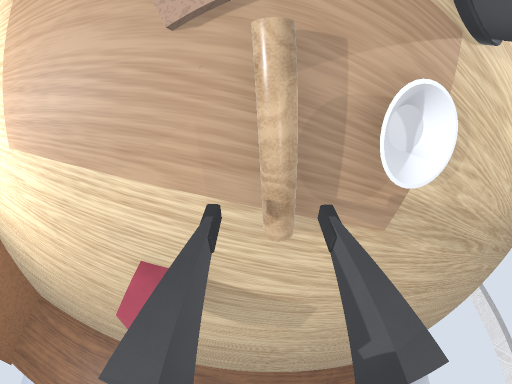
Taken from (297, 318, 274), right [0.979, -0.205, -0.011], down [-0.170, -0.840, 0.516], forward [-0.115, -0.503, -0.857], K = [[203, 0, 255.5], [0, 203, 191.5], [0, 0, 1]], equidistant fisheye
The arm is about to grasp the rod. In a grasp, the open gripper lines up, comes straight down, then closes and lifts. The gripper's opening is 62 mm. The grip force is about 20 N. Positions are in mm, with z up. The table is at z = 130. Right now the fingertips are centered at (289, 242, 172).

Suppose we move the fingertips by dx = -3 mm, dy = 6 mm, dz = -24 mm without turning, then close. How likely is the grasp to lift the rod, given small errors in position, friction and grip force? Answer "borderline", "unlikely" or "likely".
borderline
